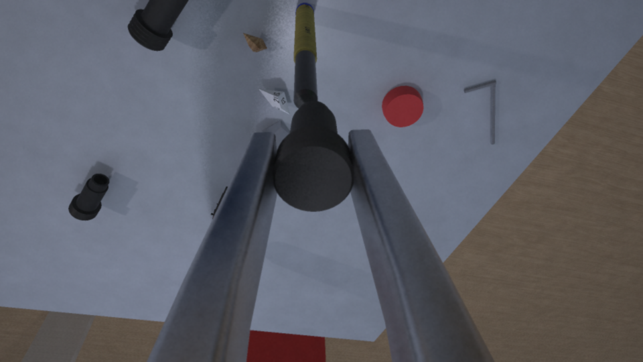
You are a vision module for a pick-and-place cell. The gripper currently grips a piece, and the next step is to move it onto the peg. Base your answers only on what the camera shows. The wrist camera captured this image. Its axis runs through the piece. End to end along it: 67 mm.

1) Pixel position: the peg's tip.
[305, 101]
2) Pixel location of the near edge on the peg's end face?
[305, 93]
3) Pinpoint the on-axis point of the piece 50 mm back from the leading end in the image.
[313, 160]
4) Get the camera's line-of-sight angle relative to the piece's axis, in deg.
21°
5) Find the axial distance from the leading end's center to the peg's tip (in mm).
15.9 mm
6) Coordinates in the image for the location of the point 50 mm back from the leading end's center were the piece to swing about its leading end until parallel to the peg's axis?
[316, 178]
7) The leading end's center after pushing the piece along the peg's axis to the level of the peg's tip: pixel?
[313, 102]
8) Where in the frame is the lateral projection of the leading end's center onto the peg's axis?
[305, 116]
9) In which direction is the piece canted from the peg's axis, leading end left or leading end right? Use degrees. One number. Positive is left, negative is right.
-1
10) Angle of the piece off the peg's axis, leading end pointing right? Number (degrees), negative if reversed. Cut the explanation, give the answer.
1
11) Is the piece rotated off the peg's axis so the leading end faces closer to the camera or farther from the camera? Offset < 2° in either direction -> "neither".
Farther
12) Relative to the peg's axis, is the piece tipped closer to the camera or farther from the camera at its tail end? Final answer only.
Closer
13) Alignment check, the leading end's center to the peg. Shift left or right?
Left
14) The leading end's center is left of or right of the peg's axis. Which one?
Right
